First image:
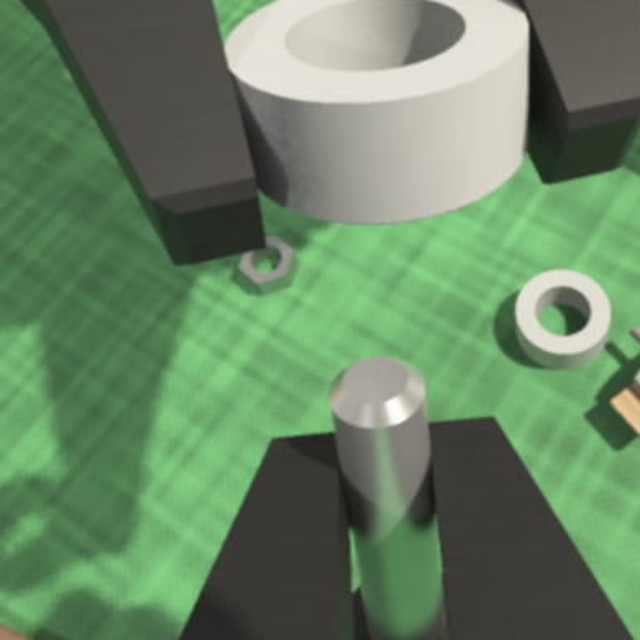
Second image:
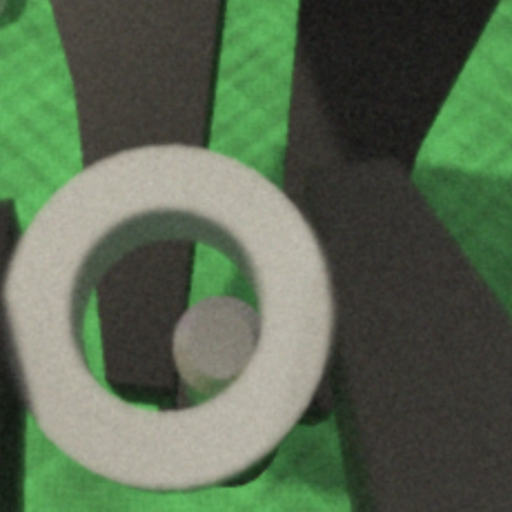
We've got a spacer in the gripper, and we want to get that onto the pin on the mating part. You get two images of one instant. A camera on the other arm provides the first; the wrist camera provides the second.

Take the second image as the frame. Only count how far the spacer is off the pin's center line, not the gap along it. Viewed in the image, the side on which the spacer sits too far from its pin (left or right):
Left

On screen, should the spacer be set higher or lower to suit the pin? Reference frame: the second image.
higher

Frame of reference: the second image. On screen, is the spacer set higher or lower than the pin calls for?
lower
